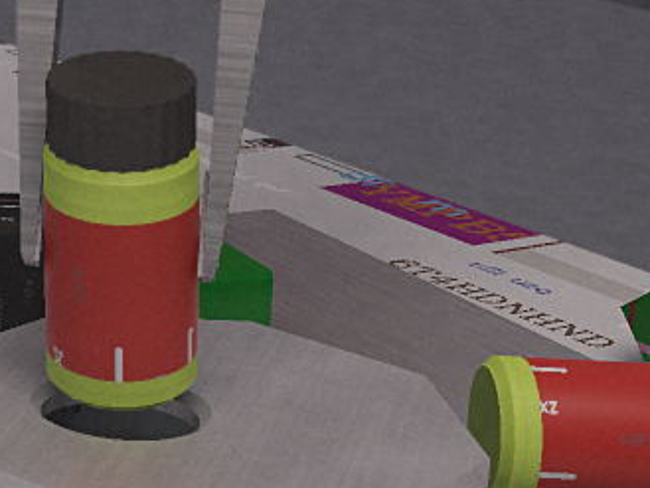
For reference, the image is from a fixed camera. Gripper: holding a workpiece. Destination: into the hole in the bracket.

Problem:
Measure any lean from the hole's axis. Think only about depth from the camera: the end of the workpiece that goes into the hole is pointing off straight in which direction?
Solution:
Away from the camera
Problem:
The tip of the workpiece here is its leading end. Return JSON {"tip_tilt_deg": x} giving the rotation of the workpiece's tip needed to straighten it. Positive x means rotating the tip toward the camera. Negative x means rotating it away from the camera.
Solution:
{"tip_tilt_deg": 11}
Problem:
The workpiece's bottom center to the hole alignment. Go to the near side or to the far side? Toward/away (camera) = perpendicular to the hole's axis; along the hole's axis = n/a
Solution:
near side
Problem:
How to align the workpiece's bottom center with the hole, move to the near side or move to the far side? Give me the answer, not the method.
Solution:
near side
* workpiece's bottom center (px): (121, 376)
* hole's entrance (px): (120, 405)
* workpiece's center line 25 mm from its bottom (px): (121, 253)
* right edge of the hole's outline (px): (200, 412)
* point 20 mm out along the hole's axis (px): (127, 298)
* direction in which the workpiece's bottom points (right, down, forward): [0.03, 0.95, 0.30]
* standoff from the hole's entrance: 3.4 mm
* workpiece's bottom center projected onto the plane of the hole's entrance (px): (120, 393)
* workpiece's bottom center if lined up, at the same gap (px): (121, 387)
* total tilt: 11°
